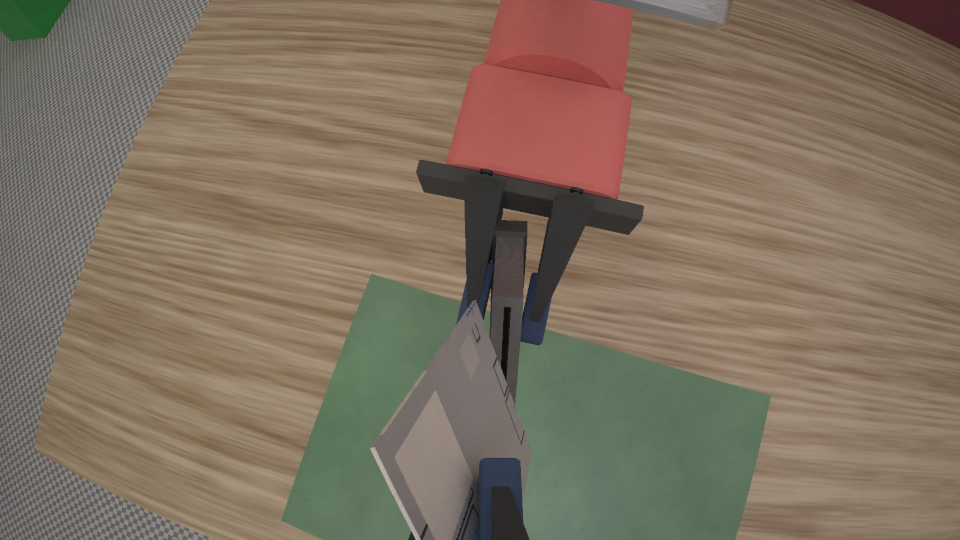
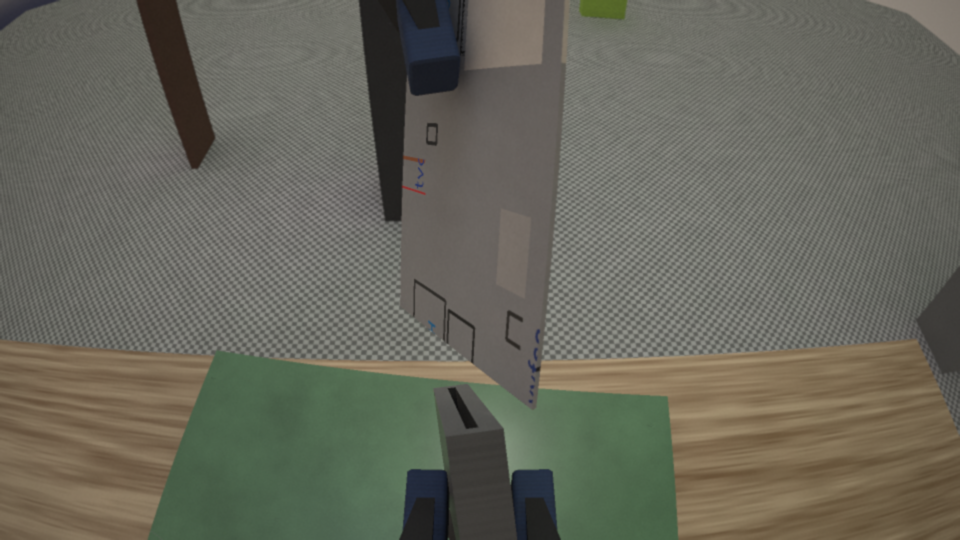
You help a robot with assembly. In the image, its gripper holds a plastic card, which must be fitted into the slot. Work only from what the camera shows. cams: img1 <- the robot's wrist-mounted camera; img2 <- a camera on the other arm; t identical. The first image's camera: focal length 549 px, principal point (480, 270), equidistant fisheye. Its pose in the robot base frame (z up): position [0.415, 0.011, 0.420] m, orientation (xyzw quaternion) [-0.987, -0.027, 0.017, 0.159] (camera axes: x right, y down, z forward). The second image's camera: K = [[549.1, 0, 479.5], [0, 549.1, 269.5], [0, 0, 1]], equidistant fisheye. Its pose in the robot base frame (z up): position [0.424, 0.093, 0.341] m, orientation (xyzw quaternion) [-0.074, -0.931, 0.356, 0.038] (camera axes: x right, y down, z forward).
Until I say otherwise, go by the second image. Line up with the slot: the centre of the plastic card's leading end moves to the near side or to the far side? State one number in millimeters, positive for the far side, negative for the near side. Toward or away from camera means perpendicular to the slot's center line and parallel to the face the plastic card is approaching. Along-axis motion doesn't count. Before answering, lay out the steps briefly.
The second image: leading end at (454, 348), slot at (459, 403)
The first image: leading end at (504, 379), slot at (503, 370)
Let g be the gap along the axis, d the offset away from the second image's camera, and s the offset to the right in the second image
s ≈ 0.5 mm
In the second image it looks 11.0 mm out along the axis: 0.99 g + 0.16 d = 11.0
In the first image it looks 2.8 mm out along the axis: 0.71 g + 0.71 d - 0.05 s = 2.8
Solving: g = 12.5 mm, d = -8.5 mm
So: 8.5
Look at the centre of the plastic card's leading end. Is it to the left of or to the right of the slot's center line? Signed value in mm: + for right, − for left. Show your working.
Leading end at (454, 348), slot at (459, 403)
Gap along the axis ≈ 12.6 mm
Pushed straight in, it lands at (462, 409)
Its miss has a component of 2.2 px right
Scale that way ≈ 4.76 px/mm
Offset = 2.2 / 4.76 = 0.5 mm
So: 0.5
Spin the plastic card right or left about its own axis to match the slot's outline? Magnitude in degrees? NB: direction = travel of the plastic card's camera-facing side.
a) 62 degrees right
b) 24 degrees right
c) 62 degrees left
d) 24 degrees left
d
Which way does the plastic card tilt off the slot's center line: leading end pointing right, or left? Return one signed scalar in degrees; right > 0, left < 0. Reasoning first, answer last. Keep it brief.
Leading end at (454, 348)
50 mm back along its center line: (467, 92)
If it were straight, that would be at (427, 111)
The difference has a component of 37.6 px right
At about 5.08 px/mm, that's 37.6 / 5.08 = 7.4 mm
Its tail end leans asin(7.4 / 50) = 9° that way, so its leading end points left
So: -9
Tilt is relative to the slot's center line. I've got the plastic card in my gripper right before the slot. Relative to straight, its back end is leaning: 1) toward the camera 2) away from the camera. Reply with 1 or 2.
1
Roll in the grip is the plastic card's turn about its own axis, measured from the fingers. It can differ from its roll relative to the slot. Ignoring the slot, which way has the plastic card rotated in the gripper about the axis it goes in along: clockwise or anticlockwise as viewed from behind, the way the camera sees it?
anticlockwise
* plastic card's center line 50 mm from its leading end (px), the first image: (473, 466)
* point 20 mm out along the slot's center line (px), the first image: (501, 415)
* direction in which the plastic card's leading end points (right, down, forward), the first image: [0.18, -0.22, 0.96]
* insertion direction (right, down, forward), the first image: [0.06, -0.56, 0.82]
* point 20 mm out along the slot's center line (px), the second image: (448, 312)
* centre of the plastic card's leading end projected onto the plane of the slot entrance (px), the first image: (505, 352)
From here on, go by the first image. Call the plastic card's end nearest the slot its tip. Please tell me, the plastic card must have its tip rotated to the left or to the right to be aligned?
To the left.
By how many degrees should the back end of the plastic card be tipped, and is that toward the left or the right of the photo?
7°, toward the right.
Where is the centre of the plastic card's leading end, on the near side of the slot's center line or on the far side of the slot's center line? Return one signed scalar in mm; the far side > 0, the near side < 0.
-8.6
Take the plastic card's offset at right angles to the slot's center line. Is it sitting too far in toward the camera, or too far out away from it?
Too far in toward the camera
